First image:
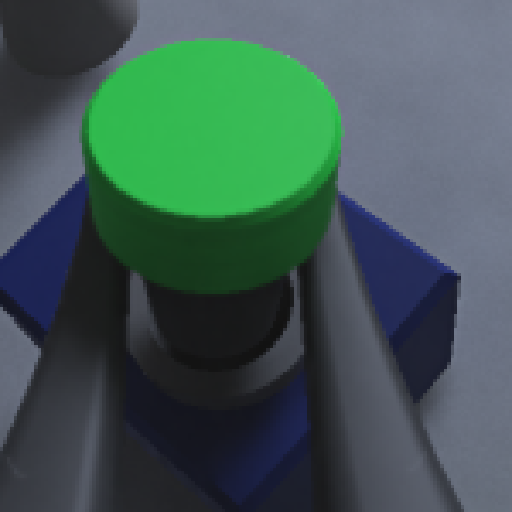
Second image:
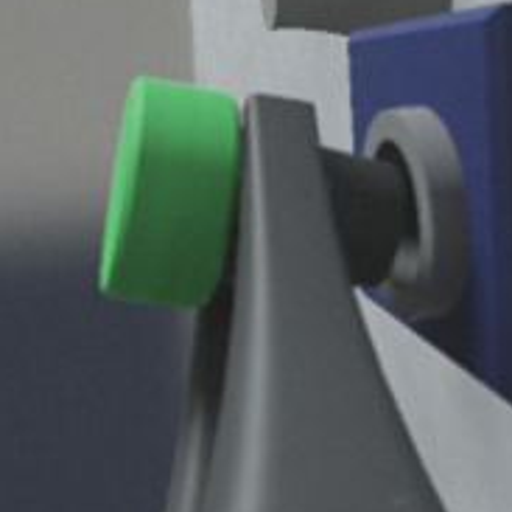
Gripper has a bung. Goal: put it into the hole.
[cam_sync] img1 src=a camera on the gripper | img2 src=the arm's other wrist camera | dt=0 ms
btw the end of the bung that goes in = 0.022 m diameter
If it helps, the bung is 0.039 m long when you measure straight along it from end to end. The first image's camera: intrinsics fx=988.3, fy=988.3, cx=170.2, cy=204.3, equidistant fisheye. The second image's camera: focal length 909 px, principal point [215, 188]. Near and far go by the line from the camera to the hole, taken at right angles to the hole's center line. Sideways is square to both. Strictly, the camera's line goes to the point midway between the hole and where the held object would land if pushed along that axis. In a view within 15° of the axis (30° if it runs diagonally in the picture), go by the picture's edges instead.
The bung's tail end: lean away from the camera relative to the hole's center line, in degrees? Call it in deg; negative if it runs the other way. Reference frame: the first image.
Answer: 6

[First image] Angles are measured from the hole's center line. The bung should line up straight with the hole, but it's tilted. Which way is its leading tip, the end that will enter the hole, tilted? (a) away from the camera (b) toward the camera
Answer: b

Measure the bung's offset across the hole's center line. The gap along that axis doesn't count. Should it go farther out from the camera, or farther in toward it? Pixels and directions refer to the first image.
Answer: Farther out from the camera, 1.3 mm.

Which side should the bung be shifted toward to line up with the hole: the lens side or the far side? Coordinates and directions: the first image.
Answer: the far side

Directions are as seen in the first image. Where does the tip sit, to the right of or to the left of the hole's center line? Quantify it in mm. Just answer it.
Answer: left, 0.8 mm

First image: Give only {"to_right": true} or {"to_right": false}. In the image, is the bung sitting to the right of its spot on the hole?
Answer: {"to_right": false}
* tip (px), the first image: [214, 304]
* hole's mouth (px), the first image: [219, 301]
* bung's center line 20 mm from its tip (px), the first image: [213, 219]
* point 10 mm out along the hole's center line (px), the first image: [206, 272]
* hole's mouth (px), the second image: [392, 214]
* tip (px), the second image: [380, 225]
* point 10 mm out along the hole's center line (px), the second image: [326, 220]
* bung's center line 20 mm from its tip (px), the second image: [247, 205]
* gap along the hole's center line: 2.3 mm
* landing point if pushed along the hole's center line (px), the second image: [395, 224]
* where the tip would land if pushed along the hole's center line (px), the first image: [217, 310]

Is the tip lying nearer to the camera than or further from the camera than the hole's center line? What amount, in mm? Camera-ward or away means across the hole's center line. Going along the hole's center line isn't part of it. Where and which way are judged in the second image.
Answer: nearer, 0.6 mm
